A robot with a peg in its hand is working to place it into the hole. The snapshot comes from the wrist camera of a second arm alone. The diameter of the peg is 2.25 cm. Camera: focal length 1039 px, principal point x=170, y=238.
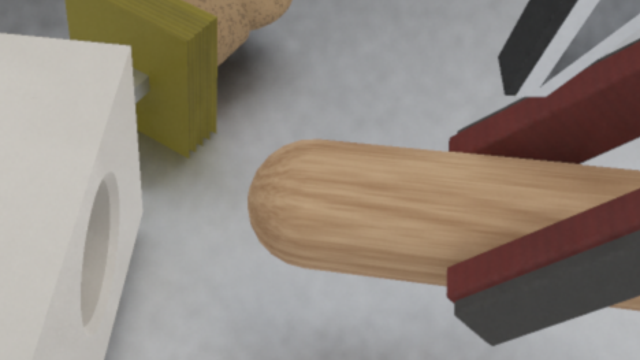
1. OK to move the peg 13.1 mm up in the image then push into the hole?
Not yet. That move goes the wrong way. Swing the peg's tail end 6.0° away from the camera, pivoting on its tip. Shift the peg 13.1 mm down in the image. Then slide it straight in.
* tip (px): x=249, y=196
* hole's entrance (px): x=101, y=254
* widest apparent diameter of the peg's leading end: 25 px
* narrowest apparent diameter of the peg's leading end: 4 px
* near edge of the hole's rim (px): x=85, y=254
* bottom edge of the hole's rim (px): x=92, y=327
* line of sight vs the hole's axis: 78.6°
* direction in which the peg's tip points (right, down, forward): [-0.96, -0.12, 0.24]
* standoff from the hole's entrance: 25.0 mm
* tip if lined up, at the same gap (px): x=240, y=271
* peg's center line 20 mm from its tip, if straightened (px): x=364, y=210
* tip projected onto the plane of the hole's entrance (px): x=110, y=180
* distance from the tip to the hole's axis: 13.2 mm
